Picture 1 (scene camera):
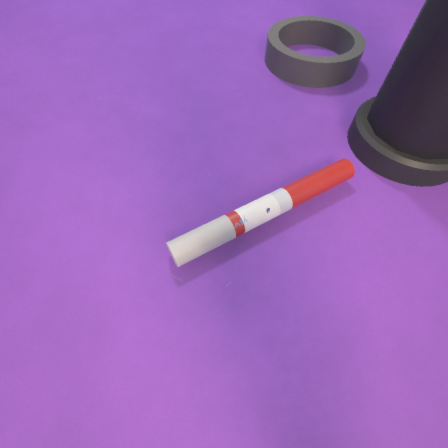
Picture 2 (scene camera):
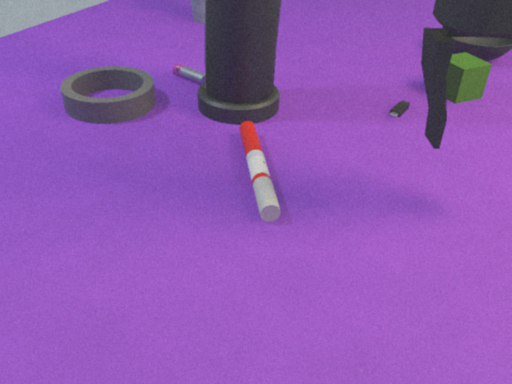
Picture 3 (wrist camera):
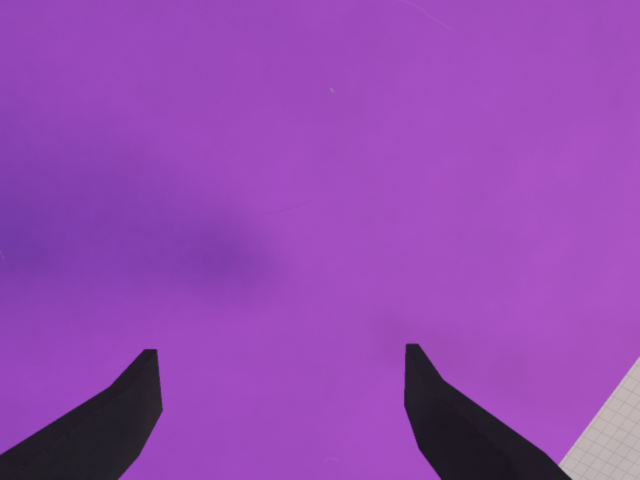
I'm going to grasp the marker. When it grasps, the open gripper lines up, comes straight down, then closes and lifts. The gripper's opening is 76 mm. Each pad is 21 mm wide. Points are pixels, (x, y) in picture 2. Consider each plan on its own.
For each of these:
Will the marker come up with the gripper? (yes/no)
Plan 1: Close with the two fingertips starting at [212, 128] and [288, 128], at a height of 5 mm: yes
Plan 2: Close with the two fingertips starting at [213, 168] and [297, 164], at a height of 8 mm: yes
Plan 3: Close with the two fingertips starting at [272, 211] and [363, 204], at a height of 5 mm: no
